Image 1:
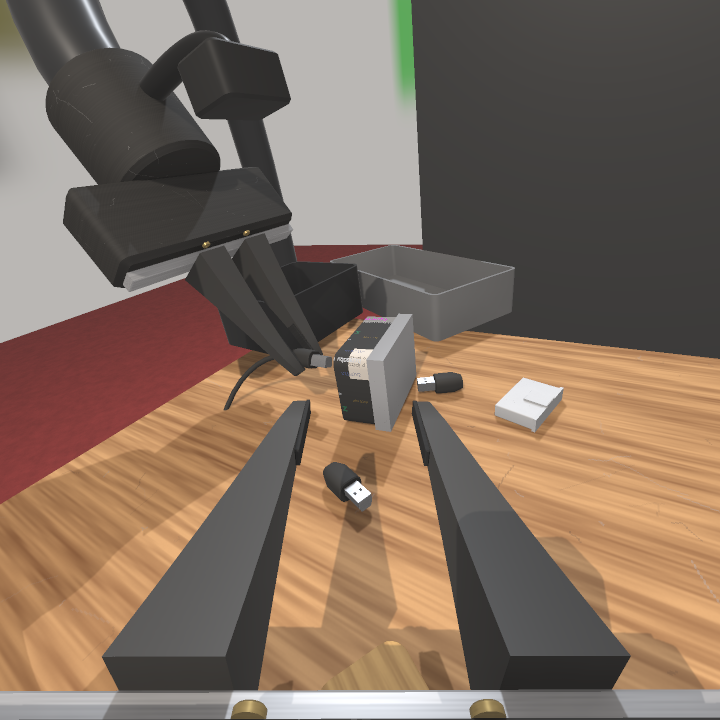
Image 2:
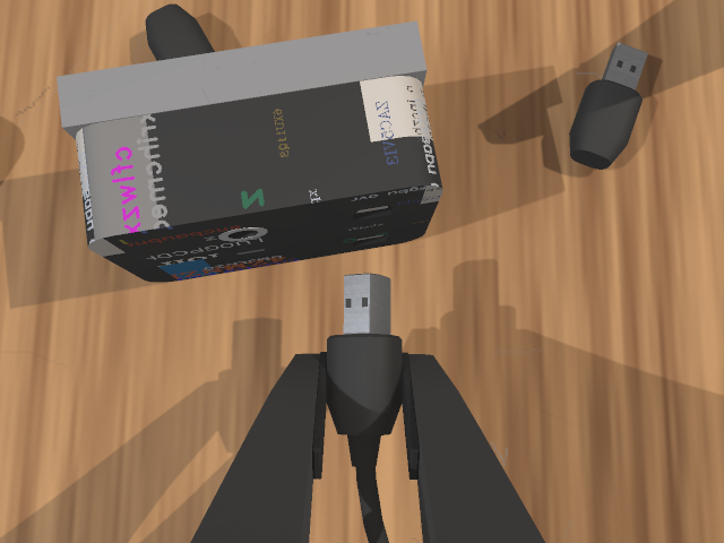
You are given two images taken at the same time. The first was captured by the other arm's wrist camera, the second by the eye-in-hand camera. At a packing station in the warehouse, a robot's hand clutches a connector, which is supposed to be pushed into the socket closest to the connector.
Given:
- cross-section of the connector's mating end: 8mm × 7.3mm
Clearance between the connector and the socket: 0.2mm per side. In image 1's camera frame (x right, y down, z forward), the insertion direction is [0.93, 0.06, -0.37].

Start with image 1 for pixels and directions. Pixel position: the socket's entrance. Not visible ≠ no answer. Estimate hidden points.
(344,367)
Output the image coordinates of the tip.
(328,362)
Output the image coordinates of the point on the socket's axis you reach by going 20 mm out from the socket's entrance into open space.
(316,365)
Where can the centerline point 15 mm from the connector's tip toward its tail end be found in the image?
(311,359)
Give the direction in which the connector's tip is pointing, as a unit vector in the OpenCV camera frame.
[0.85, 0.14, -0.51]
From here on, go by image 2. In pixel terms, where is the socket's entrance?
(373,212)
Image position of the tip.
(364,276)
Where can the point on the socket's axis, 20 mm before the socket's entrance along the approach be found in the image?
(390,308)
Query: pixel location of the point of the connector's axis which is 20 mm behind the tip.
(364,377)
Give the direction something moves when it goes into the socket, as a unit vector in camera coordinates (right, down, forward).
[-0.17, -0.97, 0.17]
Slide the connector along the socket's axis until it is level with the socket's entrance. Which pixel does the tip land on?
(354,215)
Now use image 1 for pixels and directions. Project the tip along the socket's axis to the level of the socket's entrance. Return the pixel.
(346,363)
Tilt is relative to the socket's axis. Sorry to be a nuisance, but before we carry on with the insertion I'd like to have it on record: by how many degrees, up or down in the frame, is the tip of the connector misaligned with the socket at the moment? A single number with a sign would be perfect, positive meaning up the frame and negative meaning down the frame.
-4.9°
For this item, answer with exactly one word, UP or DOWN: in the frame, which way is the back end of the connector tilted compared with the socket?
UP
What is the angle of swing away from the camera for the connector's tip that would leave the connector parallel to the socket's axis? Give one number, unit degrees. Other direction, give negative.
8.9
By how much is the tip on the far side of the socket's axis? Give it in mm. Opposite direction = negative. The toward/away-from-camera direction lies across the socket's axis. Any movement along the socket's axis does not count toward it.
3.0
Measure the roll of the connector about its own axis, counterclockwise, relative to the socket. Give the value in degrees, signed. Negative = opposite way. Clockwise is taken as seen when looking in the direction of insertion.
26.7
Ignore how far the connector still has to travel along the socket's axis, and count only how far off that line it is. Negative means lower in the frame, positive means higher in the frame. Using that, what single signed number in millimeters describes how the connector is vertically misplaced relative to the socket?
+2.6 mm
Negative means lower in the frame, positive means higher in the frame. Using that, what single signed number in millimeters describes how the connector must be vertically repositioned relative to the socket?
-2.6 mm
